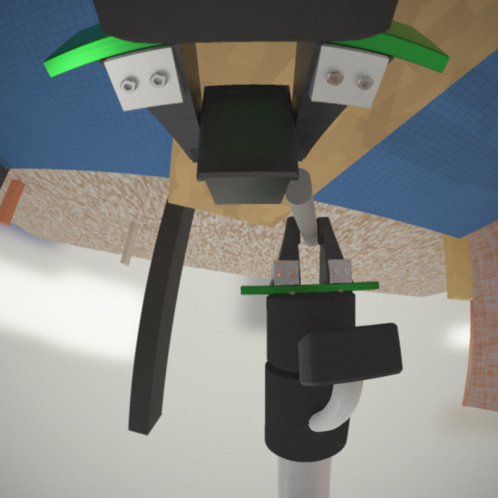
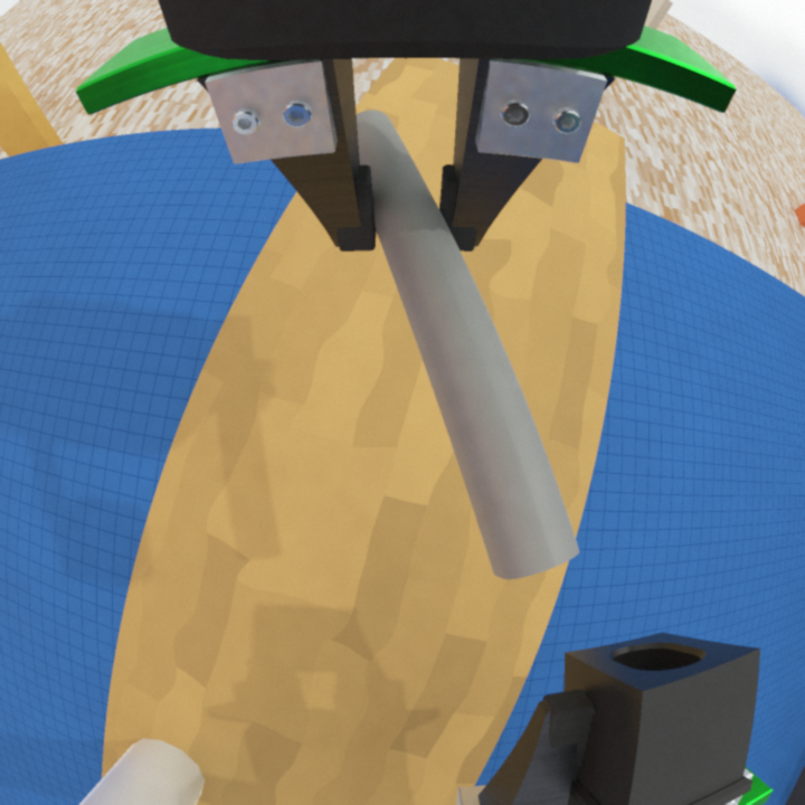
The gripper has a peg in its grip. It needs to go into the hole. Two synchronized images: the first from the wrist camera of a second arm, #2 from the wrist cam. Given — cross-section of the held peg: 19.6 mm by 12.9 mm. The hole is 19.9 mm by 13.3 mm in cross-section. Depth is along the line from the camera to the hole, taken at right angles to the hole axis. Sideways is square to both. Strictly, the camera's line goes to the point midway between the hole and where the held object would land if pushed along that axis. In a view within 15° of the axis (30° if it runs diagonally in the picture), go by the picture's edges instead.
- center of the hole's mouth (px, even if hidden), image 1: (247, 166)
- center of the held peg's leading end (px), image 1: (297, 185)
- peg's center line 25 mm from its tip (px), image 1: (302, 203)
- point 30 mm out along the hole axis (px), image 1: (247, 192)
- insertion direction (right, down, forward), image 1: [0.00, -0.13, -0.99]
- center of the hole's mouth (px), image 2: (655, 655)
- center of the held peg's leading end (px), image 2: (534, 563)
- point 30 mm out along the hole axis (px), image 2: (648, 498)
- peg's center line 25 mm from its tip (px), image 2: (487, 425)
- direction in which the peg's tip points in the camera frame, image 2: [0.29, 0.91, -0.31]
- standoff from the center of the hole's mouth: 20.4 mm
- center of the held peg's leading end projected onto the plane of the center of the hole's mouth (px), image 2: (534, 679)
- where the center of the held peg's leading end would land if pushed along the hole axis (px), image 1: (306, 167)

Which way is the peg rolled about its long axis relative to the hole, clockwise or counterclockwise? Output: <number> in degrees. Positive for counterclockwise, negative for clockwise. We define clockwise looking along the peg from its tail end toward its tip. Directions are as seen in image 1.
0

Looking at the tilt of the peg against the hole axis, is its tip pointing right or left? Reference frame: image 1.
left

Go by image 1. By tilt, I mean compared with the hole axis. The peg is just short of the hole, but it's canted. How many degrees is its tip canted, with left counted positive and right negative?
+17°

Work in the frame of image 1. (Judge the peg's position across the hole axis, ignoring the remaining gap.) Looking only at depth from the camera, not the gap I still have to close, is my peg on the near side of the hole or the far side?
It's on the far side.

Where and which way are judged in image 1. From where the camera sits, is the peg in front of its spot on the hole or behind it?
behind

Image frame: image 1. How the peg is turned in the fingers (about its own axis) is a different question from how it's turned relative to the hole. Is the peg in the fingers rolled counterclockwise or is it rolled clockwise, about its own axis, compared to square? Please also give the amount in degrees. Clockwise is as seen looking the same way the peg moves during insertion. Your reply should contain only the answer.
0°
